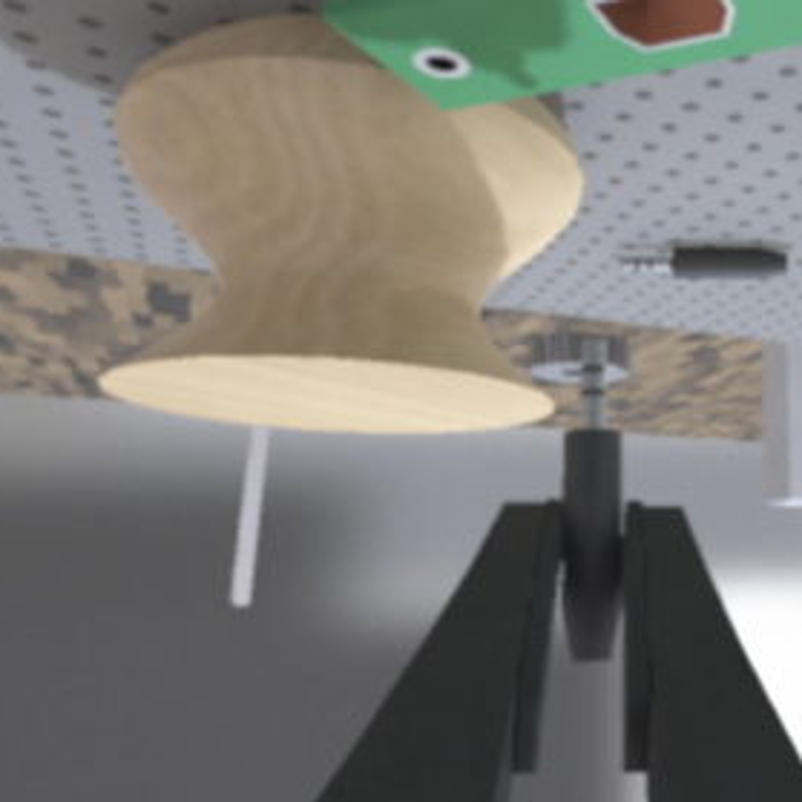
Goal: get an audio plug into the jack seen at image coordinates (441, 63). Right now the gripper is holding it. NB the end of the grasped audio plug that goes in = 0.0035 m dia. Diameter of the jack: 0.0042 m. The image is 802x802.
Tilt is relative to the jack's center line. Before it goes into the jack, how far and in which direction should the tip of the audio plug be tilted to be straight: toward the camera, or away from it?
2° toward the camera
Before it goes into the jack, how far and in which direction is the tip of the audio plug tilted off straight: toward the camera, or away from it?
2° away from the camera
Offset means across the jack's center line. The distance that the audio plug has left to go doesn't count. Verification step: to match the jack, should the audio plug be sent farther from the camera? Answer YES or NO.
NO
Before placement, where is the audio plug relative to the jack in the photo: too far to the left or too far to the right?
It's too far to the right.
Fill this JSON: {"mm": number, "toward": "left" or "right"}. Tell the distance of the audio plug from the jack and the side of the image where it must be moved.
{"mm": 23, "toward": "left"}
